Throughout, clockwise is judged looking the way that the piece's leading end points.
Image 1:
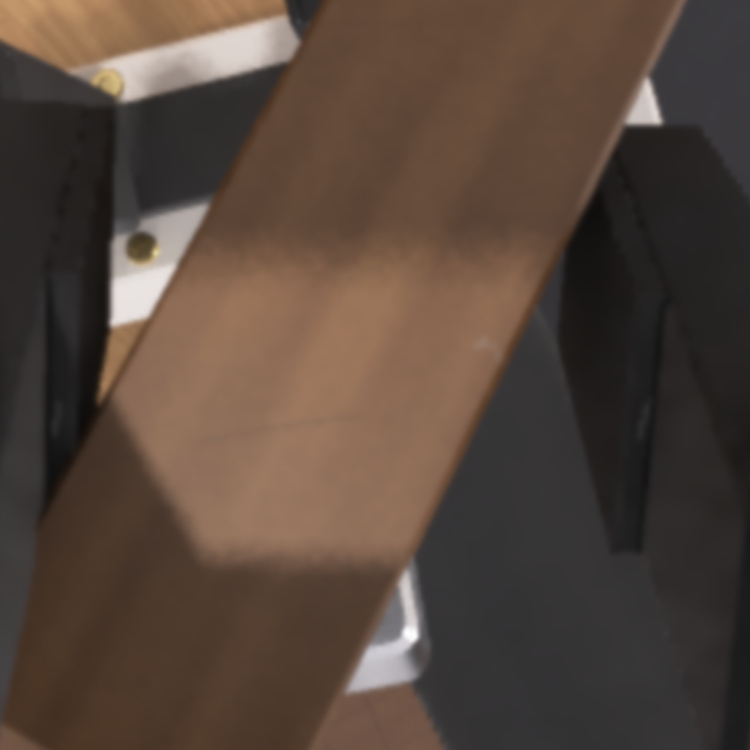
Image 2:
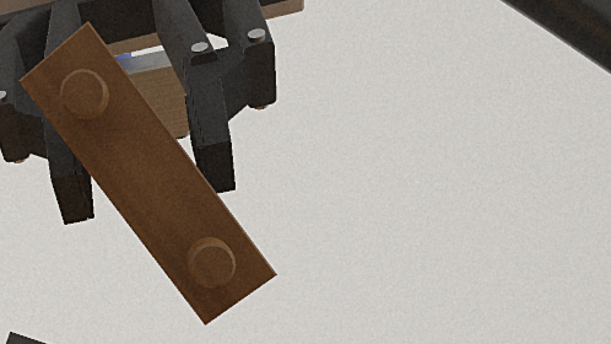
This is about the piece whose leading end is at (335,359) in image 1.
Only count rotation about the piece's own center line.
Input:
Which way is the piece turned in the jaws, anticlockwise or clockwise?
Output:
clockwise
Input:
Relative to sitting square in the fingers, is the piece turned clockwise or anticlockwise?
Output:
clockwise
